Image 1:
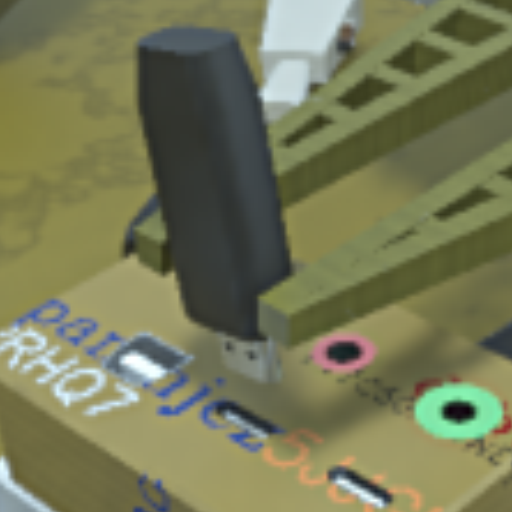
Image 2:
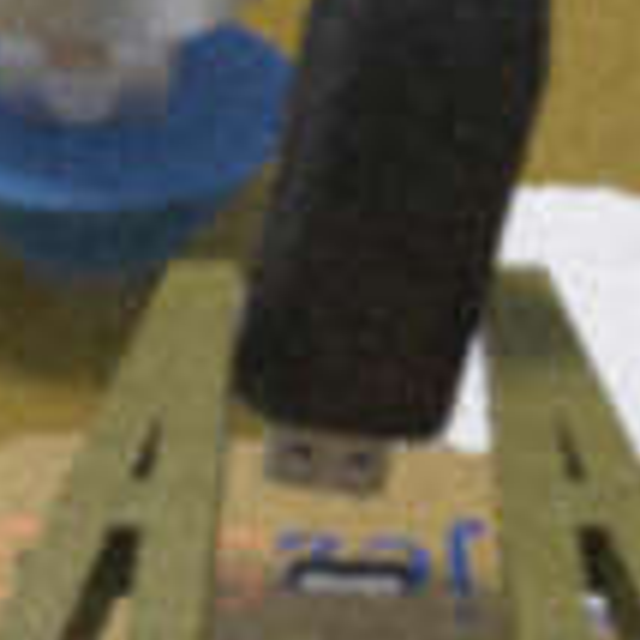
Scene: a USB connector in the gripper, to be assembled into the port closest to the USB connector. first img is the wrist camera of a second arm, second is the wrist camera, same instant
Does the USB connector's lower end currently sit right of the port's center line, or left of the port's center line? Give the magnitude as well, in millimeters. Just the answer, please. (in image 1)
right, 2 mm
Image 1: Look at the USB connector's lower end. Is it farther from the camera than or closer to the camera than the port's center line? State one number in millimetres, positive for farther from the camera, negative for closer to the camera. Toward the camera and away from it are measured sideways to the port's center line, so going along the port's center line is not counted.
-2
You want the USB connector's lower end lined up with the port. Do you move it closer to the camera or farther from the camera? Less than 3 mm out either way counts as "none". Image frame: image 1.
none
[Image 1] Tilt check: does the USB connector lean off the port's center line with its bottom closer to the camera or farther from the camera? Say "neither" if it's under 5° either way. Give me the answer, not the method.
closer
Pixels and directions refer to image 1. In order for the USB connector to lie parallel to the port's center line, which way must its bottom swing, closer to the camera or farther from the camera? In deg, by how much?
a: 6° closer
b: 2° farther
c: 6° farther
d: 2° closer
c
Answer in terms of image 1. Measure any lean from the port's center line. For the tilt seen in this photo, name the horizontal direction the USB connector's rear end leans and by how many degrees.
Left, 5°
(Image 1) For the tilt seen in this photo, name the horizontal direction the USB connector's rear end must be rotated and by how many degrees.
Right, 5°
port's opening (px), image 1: (244, 419)
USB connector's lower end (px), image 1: (253, 371)
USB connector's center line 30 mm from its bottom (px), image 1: (202, 120)
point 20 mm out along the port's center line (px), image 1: (228, 273)
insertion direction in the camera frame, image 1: [0.06, 0.76, 0.64]
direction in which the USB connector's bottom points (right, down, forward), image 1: [0.16, 0.82, 0.56]
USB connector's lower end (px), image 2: (321, 481)
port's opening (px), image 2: (351, 574)
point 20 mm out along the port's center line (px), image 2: (368, 328)
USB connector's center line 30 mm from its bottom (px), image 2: (418, 78)
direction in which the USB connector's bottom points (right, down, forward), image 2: [-0.19, 0.88, 0.44]
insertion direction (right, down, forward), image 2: [-0.05, 0.89, 0.45]
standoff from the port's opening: 8 mm
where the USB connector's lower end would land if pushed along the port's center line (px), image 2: (316, 574)
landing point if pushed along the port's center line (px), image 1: (259, 427)
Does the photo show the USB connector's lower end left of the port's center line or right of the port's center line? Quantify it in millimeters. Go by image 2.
left, 2 mm
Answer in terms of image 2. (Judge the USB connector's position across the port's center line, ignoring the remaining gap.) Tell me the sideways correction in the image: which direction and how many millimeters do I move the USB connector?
Right, 2 mm
